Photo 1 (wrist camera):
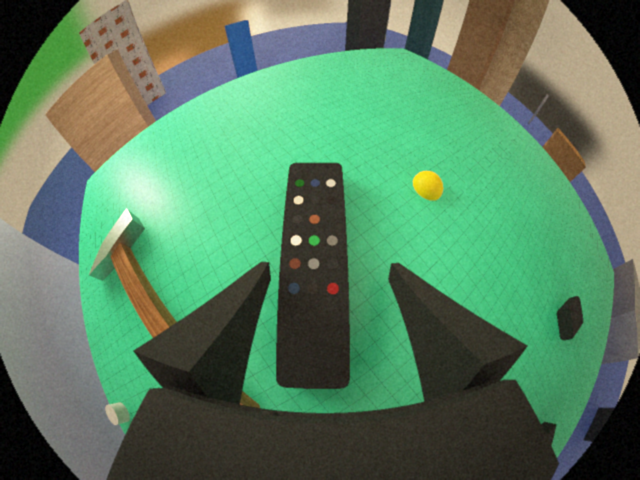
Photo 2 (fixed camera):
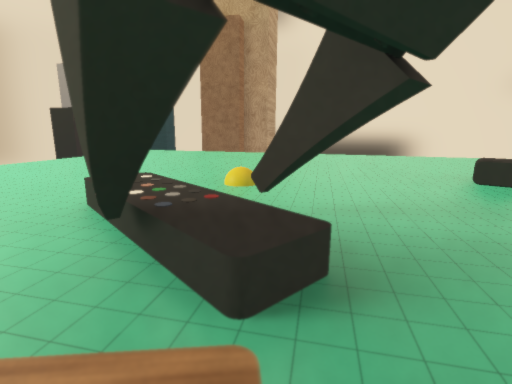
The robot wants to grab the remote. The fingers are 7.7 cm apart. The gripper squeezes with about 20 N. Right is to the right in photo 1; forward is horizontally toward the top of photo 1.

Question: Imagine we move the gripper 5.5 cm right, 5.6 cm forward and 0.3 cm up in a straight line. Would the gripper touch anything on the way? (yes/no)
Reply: yes
